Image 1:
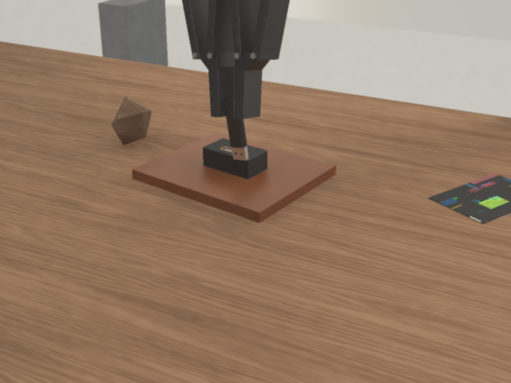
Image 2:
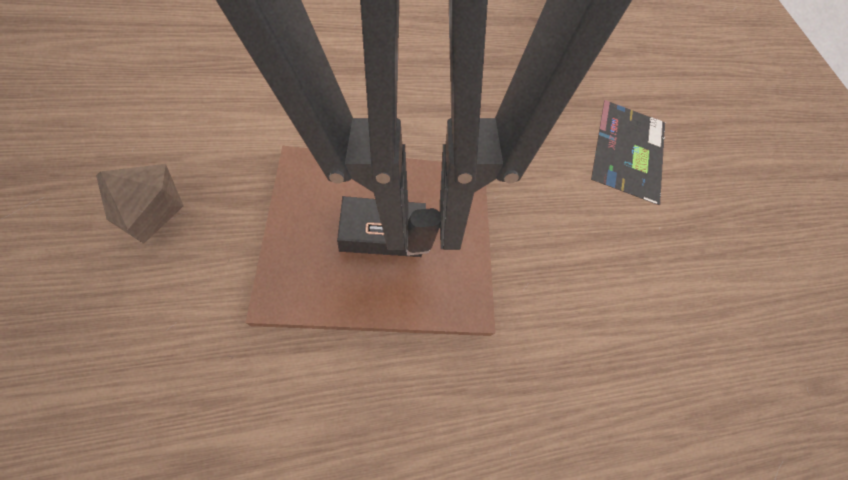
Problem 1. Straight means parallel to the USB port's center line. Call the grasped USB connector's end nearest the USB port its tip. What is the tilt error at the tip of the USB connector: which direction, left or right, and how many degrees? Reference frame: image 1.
Right, 7.8°

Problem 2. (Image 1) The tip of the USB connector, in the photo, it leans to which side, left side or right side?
right

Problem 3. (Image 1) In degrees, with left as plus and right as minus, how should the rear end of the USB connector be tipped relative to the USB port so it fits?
-7.8°

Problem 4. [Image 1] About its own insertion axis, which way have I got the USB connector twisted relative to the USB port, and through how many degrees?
Counterclockwise, through 9.6 degrees.

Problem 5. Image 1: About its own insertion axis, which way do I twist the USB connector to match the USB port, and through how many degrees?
Clockwise, through 9.6 degrees.

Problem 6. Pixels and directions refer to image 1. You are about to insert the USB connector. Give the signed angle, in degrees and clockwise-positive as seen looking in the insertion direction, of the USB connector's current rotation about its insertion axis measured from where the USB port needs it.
-9.6°

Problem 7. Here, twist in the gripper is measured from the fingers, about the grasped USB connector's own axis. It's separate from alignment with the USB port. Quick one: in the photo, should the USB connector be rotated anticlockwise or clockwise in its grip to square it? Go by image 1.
It should be rotated clockwise in its grip.

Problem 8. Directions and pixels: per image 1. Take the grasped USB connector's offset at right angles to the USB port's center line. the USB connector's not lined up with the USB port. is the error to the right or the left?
to the right

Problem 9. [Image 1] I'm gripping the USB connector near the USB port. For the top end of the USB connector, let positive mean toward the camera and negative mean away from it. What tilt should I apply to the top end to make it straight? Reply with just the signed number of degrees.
-3.9

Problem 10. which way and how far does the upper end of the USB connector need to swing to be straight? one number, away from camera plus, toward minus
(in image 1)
+3.9°

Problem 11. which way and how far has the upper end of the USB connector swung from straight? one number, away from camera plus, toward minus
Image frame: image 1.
-3.9°

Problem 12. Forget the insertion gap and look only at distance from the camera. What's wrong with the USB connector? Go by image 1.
Too close to the camera.

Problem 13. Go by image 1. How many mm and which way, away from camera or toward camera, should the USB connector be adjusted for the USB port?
22.5 mm away from the camera.
